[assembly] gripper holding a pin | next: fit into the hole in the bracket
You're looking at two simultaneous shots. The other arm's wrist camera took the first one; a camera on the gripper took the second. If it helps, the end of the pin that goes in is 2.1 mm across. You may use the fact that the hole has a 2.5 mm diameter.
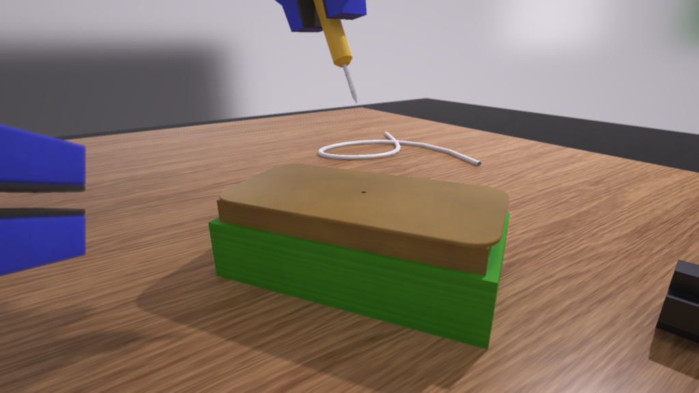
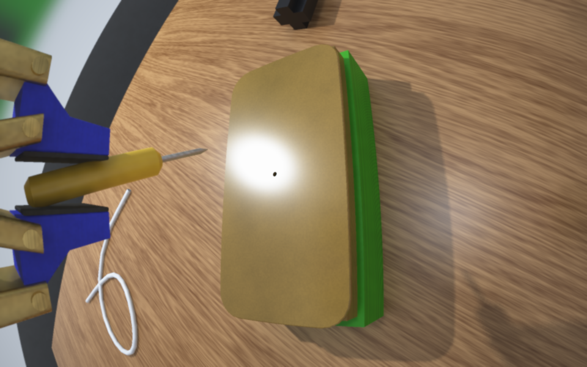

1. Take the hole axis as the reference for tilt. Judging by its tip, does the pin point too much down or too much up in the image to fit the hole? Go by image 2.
up
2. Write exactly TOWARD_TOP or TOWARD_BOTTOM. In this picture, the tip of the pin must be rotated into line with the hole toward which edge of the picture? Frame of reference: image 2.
TOWARD_BOTTOM
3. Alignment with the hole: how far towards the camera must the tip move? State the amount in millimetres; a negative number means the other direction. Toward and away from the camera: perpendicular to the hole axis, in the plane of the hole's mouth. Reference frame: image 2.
-2.6
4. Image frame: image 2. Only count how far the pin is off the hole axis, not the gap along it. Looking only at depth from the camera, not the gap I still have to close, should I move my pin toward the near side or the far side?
Toward the far side.
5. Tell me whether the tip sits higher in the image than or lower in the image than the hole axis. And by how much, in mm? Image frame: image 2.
lower, 1.8 mm
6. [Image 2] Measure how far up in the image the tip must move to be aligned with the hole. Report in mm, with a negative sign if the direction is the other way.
1.8
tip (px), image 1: (356, 103)
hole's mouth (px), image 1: (363, 192)
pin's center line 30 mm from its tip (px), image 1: (337, 42)
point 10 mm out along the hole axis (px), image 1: (363, 173)
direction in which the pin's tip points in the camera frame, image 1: [0.30, 0.95, -0.05]
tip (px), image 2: (207, 149)
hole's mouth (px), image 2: (274, 174)
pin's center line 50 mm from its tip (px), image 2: (66, 183)
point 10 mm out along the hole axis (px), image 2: (261, 168)
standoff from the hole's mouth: 43.5 mm
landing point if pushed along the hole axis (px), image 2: (277, 179)
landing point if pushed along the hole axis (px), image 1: (357, 192)
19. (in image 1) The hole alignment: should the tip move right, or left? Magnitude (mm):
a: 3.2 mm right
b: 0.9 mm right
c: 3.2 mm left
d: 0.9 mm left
a
